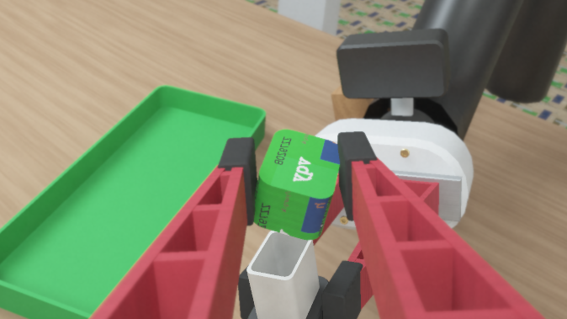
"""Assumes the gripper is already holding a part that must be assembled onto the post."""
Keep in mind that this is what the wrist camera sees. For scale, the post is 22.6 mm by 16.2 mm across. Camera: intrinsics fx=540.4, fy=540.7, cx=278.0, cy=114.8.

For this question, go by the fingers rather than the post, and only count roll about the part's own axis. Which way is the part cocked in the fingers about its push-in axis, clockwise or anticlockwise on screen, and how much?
clockwise, 13°

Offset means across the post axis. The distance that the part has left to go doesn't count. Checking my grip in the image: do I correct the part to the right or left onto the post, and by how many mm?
Left, 7 mm

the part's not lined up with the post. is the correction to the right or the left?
to the left

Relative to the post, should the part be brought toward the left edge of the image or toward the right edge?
It should be brought toward the left edge.

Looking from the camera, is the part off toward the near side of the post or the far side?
Near side

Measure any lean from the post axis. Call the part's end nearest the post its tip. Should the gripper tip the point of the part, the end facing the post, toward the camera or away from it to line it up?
Toward the camera

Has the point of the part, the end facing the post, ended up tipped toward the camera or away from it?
Away from it

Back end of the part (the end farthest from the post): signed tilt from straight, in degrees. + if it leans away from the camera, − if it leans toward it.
-10°

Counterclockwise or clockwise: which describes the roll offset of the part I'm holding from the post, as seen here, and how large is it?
Counterclockwise, 10°.

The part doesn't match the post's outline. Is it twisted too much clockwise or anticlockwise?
anticlockwise

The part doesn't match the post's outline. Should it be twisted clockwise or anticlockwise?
clockwise

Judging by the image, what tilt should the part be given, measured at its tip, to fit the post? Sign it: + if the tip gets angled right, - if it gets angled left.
17°
